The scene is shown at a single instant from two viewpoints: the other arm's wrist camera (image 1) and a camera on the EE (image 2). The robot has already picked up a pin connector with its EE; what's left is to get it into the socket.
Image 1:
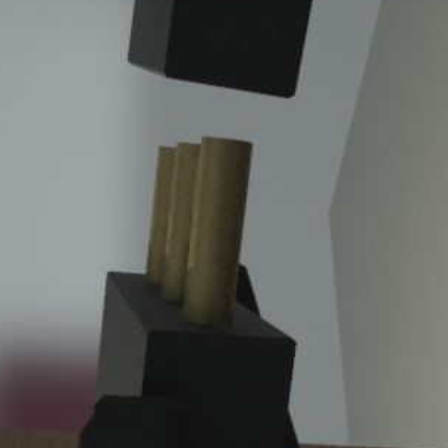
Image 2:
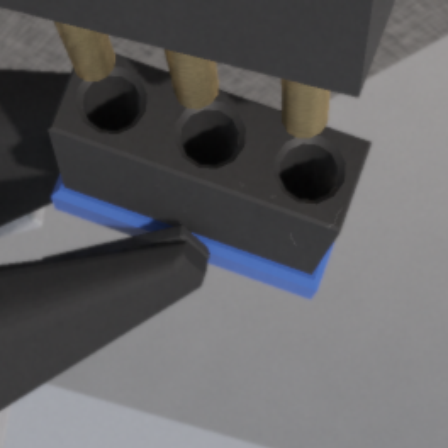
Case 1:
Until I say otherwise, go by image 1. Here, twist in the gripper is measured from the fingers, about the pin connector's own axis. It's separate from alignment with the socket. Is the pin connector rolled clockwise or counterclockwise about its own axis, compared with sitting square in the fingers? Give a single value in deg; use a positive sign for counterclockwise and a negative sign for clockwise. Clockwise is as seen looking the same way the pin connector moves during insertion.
-21
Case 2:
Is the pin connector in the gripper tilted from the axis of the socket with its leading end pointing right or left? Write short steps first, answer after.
Leading end at (199, 145)
20 mm back along its center line: (179, 329)
If it were straight, that would be at (172, 320)
The difference has a component of 7.9 px right
At about 8.99 px/mm, that's 7.9 / 8.99 = 0.9 mm
Its back end leans asin(0.9 / 20) = 3° that way, so its leading end points left
Answer: Left
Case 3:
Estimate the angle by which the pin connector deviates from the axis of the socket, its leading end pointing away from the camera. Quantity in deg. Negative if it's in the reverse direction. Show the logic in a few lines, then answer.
Leading end at (199, 145)
20 mm back along its center line: (179, 329)
If it were straight, that would be at (172, 320)
The difference has a component of 10.7 px toward the camera
At about 3.17 px/mm, that's 10.7 / 3.17 = 3.4 mm
Its back end leans asin(3.4 / 20) = 10° that way, so its leading end points away from the camera
Answer: +10
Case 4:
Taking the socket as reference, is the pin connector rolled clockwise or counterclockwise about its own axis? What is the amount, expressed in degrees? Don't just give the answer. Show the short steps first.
Across its leading end, its midline runs from (179, 142) to (218, 148)
Matched to the socket, that would run from (179, 142) to (218, 147)
So it's rolled about 1° clockwise
Answer: Clockwise, 1°
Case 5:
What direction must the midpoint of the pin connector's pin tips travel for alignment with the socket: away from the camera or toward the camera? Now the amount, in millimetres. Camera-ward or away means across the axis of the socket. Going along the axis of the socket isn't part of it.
Away, 2.1 mm
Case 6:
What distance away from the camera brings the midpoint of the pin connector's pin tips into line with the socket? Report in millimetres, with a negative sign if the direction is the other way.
+2.1
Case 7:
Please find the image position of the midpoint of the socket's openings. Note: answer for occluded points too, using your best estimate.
(194, 78)
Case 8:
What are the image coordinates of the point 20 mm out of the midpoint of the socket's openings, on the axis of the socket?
(167, 257)
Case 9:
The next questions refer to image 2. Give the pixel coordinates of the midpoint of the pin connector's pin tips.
(196, 88)
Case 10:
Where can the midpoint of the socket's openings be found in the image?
(210, 134)
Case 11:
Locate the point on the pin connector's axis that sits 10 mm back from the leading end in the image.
(184, 28)
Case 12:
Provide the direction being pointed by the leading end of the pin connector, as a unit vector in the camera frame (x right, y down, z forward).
[0.16, 0.17, 0.97]
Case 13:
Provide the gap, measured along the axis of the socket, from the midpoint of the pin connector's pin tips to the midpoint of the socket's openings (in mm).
6.7 mm
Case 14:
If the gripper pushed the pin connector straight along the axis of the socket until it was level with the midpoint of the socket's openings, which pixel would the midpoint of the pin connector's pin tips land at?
(193, 118)
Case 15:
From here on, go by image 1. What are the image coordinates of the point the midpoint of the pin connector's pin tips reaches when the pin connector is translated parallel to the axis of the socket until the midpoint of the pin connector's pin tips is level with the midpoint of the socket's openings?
(208, 81)
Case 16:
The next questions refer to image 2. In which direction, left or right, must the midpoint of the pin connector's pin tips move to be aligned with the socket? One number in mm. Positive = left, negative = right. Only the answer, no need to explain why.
-2.1
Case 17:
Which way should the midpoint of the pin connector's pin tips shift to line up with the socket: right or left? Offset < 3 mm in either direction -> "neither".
neither
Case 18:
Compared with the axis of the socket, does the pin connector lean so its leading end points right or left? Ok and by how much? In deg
Right, 10°
